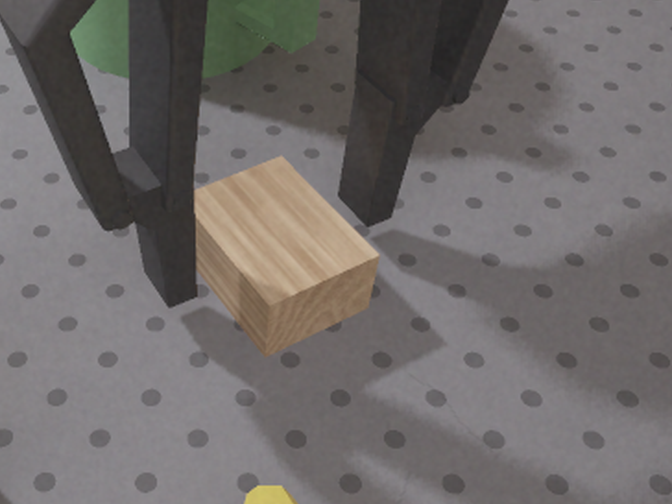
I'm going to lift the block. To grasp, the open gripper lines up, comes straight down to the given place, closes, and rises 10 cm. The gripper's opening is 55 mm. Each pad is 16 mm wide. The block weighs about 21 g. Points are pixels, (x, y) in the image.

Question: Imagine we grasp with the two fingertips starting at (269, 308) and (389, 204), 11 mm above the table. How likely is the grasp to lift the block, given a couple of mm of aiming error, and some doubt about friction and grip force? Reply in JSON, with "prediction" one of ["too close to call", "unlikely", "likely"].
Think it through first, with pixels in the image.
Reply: Way in: a finger hits the block at (293, 295).
Answer: {"prediction": "unlikely"}
